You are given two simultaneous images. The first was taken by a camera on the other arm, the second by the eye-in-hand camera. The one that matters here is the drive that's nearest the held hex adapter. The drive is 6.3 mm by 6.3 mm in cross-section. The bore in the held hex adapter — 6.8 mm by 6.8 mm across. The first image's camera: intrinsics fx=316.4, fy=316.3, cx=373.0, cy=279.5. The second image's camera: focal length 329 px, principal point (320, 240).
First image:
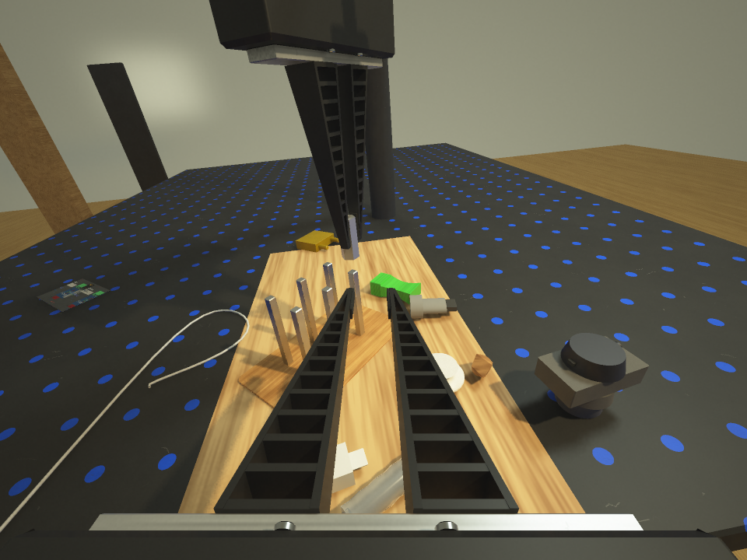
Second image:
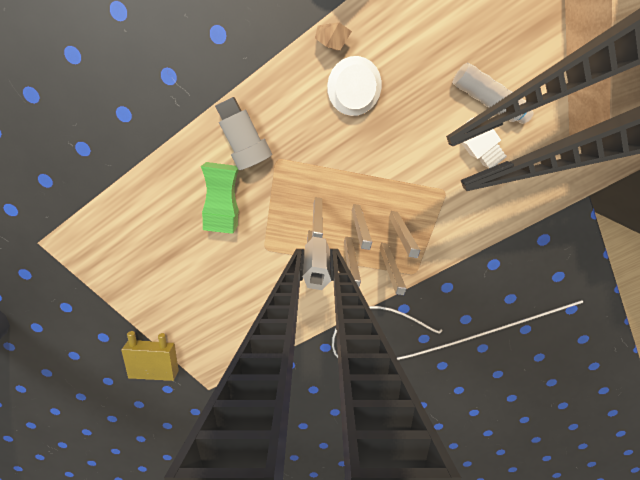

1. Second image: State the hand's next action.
It's lined up and straight, so push it straight on.
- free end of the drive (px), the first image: (352, 271)
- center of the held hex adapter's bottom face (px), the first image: (350, 256)
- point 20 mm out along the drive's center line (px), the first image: (349, 250)
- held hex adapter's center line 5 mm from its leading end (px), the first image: (350, 251)
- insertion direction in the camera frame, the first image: [0.08, 0.86, 0.50]
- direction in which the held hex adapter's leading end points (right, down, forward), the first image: [0.08, 0.86, 0.50]
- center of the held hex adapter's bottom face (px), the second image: (317, 247)
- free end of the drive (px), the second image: (317, 237)
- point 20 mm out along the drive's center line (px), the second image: (317, 251)
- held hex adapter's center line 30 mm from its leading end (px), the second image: (317, 273)
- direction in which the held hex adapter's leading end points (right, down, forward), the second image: [0.00, -0.44, 0.90]
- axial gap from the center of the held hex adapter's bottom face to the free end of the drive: 13.8 mm
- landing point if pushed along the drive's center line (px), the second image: (317, 237)
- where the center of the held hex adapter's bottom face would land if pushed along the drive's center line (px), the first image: (352, 271)
